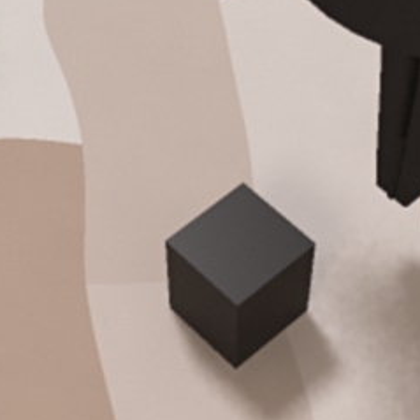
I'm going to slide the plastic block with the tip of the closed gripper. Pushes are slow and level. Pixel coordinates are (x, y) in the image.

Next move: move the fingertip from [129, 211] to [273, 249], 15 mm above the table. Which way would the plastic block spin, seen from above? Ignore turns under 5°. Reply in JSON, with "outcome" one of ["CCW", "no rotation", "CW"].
{"outcome": "CW"}

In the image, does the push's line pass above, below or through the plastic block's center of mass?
Above it

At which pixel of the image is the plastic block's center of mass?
[239, 277]

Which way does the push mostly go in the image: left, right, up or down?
right
